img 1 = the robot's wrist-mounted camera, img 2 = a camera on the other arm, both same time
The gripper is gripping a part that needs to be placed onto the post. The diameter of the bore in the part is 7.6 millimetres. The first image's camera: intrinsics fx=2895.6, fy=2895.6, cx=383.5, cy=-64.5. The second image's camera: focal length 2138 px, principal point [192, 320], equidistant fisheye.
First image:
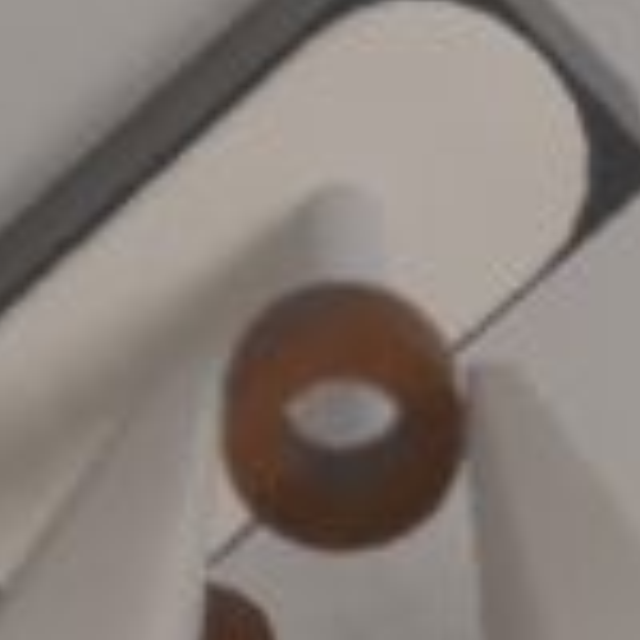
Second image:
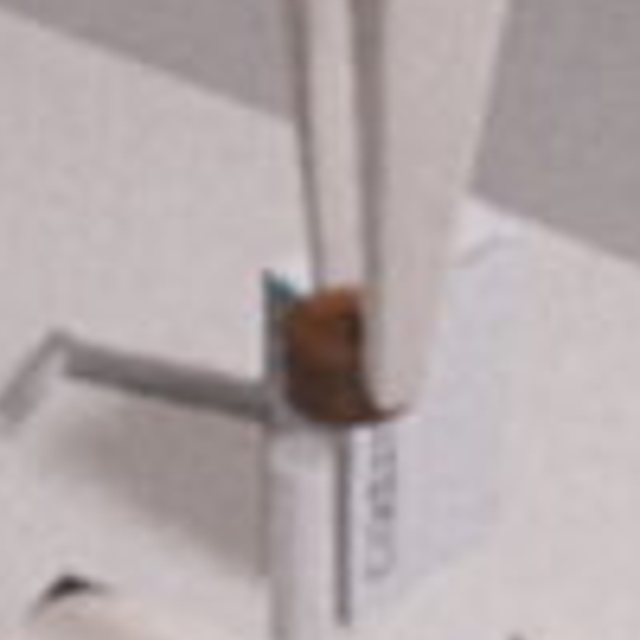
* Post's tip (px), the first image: [345, 431]
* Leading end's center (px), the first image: [341, 390]
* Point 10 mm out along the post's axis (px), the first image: [347, 491]
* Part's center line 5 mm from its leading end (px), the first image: [342, 419]
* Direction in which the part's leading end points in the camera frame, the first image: [-0.02, -0.21, 0.98]
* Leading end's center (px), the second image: [349, 388]
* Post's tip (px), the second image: [300, 454]
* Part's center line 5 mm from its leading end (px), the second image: [350, 350]
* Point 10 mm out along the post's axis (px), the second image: [299, 379]
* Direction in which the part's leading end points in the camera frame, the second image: [0.03, 0.82, 0.58]
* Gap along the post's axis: 7.2 mm
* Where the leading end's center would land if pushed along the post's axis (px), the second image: [349, 442]
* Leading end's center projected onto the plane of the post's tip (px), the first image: [341, 351]
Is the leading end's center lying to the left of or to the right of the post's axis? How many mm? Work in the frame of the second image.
Right, 5.3 mm
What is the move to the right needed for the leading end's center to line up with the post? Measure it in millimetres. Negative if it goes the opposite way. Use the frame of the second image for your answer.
-5.3
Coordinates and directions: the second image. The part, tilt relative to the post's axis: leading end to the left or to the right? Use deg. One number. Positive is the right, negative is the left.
0
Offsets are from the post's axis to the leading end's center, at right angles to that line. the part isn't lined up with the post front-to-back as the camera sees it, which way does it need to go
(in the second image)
forward, toward the camera
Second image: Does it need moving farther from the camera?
No.
